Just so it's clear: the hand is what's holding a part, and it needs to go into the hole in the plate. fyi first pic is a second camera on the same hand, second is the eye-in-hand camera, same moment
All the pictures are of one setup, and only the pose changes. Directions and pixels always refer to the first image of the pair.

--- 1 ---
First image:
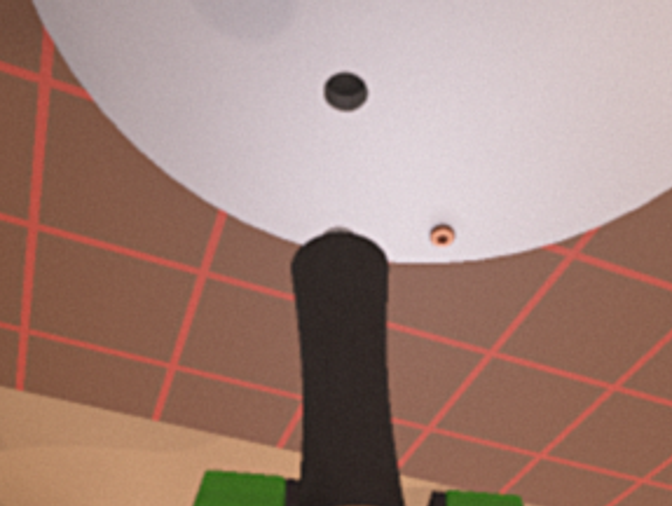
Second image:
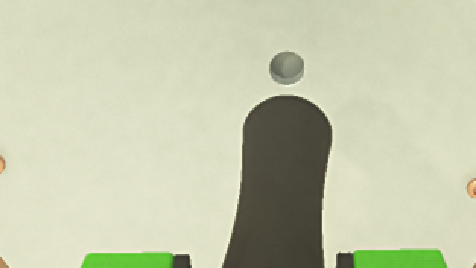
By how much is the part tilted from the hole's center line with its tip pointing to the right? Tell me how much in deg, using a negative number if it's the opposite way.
-4
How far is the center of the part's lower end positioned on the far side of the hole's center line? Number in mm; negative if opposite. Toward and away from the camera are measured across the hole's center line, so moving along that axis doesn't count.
3
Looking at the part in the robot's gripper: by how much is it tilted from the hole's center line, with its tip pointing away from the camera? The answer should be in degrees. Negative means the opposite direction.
1
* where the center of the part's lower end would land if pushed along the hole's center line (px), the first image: (344, 108)
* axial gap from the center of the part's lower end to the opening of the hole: 29 mm

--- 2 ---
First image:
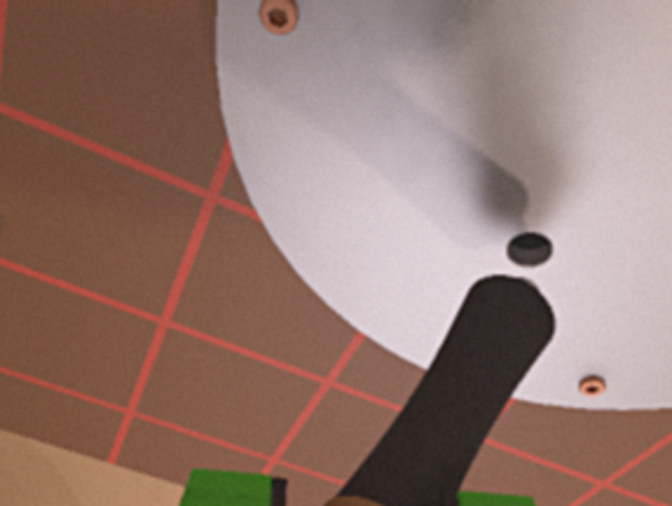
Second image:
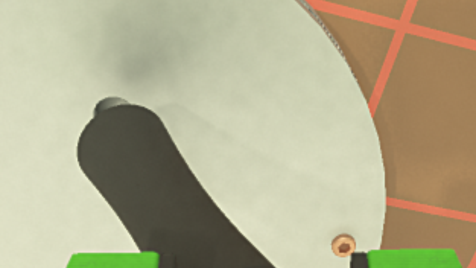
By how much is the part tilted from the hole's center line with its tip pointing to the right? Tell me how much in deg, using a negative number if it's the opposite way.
20
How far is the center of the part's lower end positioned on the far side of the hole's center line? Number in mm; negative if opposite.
1
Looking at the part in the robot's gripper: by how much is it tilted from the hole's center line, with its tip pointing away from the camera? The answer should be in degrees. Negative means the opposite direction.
8
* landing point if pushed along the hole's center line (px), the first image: (525, 255)
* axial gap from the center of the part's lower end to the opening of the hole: 8 mm

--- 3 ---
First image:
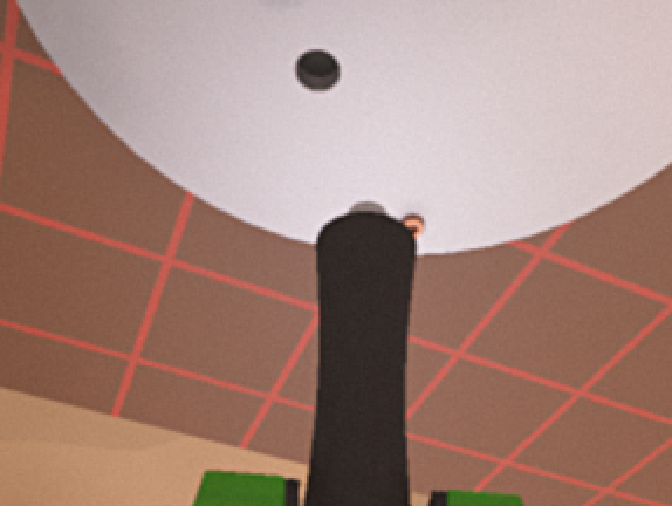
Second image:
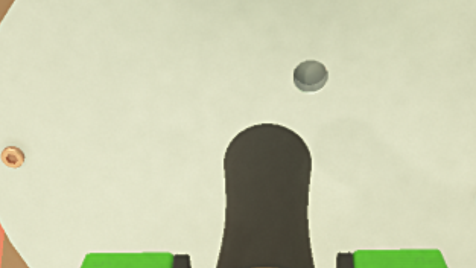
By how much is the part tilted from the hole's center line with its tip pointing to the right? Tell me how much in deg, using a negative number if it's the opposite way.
0
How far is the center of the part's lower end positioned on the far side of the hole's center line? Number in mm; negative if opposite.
1
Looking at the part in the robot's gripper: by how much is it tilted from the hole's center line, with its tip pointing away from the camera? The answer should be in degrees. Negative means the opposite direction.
-7
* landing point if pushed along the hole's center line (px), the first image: (370, 80)
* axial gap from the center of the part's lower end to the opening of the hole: 31 mm

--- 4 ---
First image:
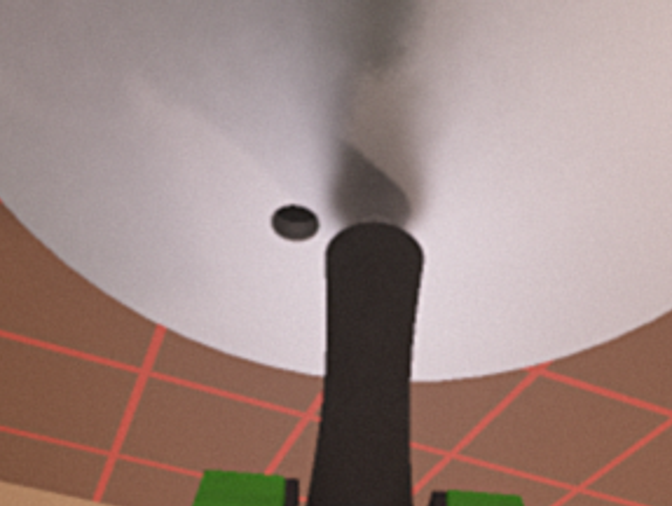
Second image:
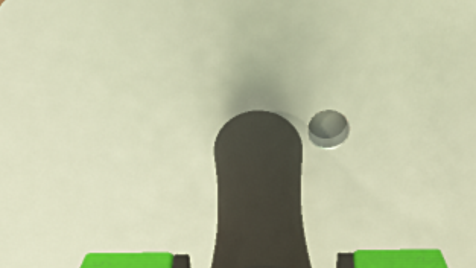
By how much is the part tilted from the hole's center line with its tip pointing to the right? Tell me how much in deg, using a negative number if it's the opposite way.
1
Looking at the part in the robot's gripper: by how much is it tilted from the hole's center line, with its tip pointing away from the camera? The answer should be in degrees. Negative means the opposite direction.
-1
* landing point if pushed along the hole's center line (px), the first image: (376, 228)
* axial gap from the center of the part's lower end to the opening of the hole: 0 mm

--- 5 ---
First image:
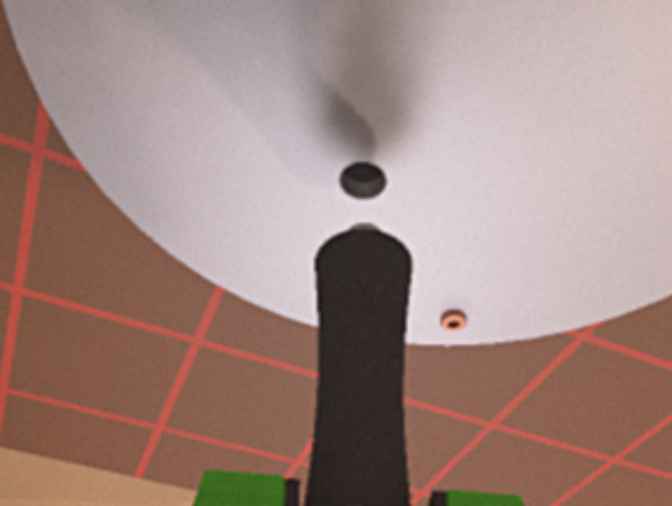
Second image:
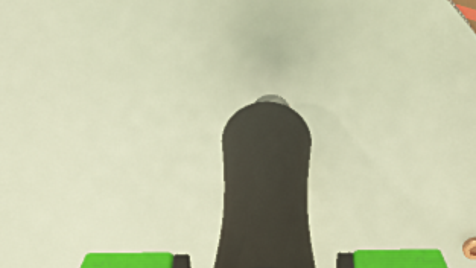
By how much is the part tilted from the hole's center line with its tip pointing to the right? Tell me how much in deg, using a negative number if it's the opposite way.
0
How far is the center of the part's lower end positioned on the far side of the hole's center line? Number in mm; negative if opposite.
2
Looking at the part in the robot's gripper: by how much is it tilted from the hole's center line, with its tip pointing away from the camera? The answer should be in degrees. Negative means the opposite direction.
0
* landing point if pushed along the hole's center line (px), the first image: (365, 191)
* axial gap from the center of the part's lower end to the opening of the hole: 9 mm

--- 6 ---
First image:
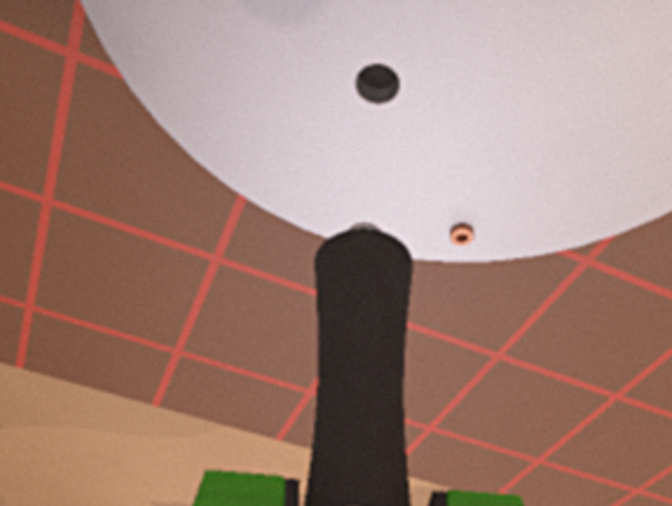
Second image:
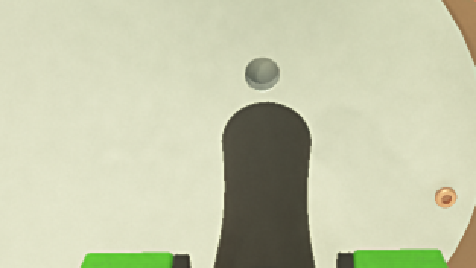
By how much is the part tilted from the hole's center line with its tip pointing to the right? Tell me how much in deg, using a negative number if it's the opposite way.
-2
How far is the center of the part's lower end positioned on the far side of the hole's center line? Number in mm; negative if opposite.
3
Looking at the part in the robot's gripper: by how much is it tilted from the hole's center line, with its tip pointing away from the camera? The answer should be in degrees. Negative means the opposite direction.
0
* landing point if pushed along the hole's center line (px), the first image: (373, 101)
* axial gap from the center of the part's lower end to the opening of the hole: 30 mm
